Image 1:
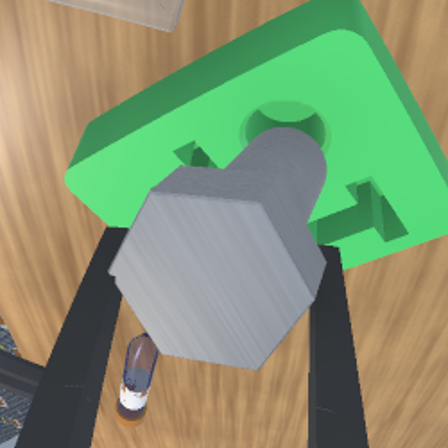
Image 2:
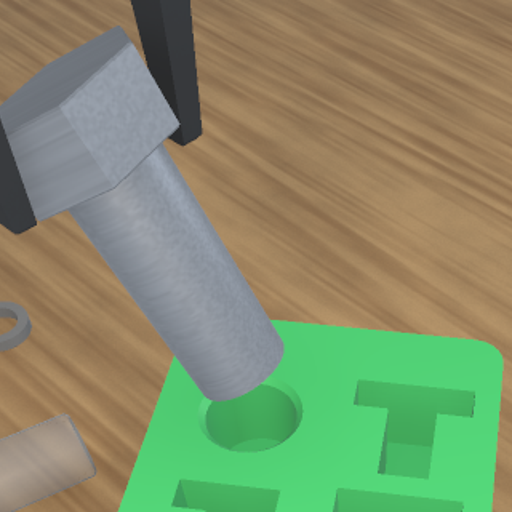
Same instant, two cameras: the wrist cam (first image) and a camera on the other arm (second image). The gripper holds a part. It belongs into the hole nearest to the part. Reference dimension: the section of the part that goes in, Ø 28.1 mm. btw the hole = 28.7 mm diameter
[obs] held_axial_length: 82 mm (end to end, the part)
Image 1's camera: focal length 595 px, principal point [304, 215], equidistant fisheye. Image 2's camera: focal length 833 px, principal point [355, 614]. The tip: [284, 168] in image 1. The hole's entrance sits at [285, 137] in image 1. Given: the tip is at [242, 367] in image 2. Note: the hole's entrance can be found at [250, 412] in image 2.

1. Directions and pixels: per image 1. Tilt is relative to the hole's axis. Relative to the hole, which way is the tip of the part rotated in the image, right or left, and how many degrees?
Right, 11 degrees
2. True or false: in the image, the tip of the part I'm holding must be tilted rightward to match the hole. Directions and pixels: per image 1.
False
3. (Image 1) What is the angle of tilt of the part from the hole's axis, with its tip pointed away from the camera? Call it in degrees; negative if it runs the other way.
24
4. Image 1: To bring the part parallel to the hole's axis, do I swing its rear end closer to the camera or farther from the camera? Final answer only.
farther
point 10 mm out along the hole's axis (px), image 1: [284, 155]
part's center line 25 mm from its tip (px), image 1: [267, 193]
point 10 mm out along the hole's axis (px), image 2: [246, 388]
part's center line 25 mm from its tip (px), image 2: [194, 296]
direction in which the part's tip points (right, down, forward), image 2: [0.42, 0.56, 0.71]
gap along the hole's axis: 17 mm
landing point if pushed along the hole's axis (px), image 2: [249, 409]
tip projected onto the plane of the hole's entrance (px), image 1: [286, 135]
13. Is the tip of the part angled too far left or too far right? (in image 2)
Too far right
